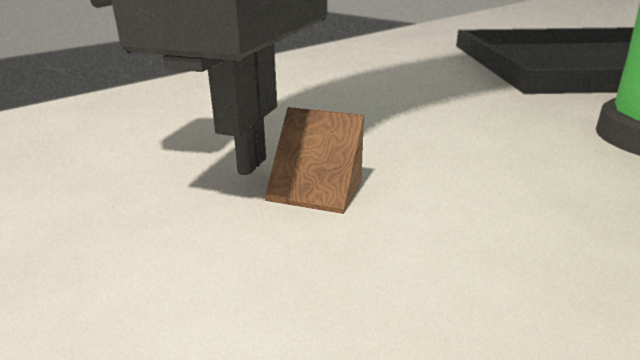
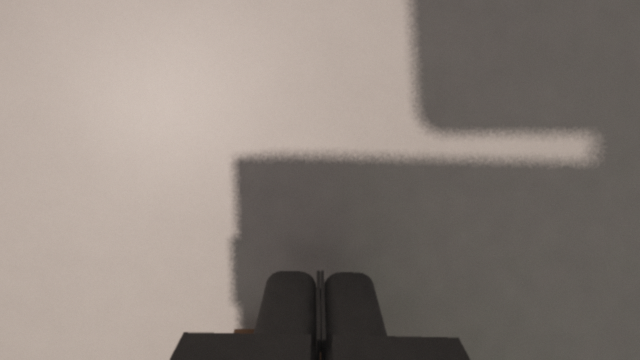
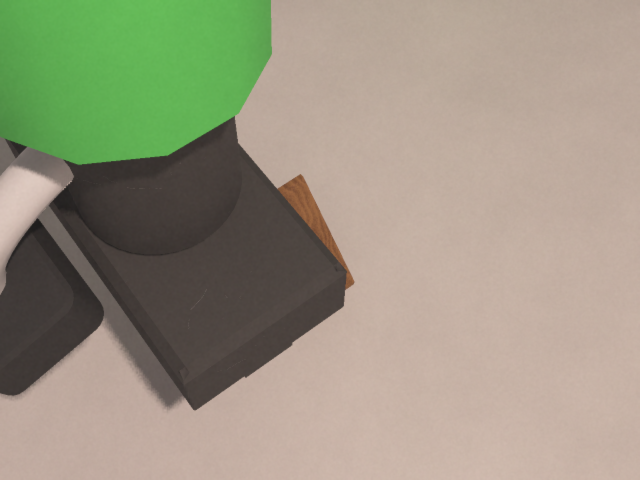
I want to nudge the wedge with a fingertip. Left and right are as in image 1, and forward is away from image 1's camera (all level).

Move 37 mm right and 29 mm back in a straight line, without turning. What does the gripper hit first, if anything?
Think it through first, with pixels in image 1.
Path of the gripper's tip: [252, 165] to [314, 188]
Height above the table: 8 mm to 8 mm
After 13 mm, a finger hits the wedge at [285, 117].
Answer: The wedge
